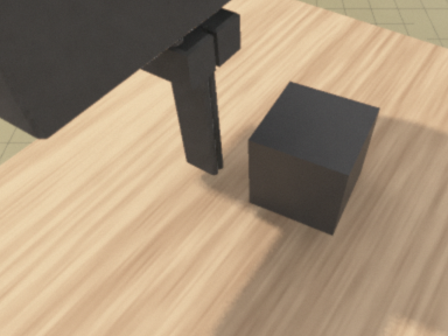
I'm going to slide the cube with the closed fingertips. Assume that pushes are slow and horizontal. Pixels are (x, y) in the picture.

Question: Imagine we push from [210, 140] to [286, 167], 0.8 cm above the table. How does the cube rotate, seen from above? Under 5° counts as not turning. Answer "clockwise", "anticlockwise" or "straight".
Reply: straight
